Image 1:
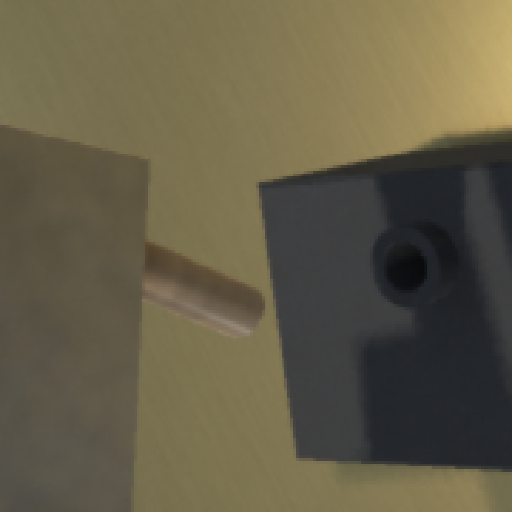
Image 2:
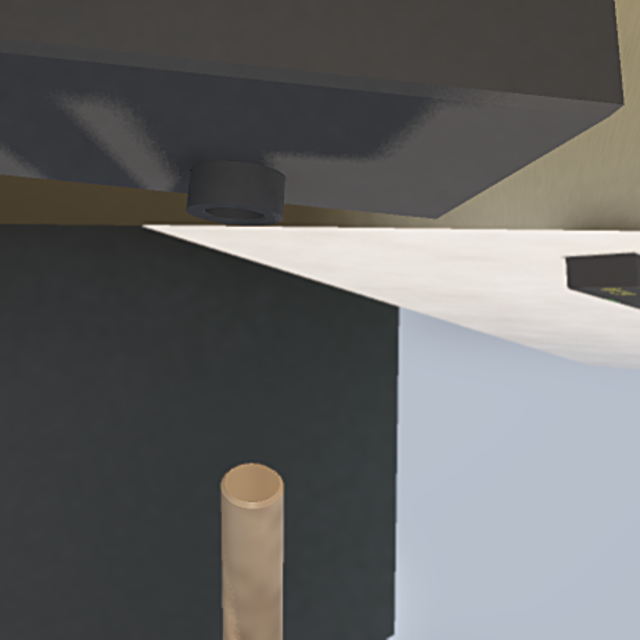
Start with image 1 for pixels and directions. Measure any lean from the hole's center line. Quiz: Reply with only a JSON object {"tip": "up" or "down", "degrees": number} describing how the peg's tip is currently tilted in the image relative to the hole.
{"tip": "down", "degrees": 31}
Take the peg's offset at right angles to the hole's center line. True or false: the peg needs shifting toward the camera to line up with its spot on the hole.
True
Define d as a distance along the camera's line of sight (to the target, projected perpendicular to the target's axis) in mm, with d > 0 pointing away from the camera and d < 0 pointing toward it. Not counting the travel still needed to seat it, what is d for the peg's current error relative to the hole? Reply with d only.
3.8
